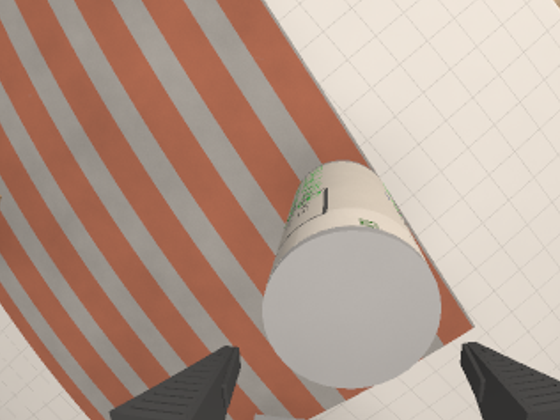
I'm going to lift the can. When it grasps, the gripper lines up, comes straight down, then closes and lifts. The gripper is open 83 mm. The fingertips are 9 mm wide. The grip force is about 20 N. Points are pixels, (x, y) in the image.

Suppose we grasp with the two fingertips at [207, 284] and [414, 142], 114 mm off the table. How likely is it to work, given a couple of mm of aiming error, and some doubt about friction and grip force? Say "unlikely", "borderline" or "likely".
unlikely
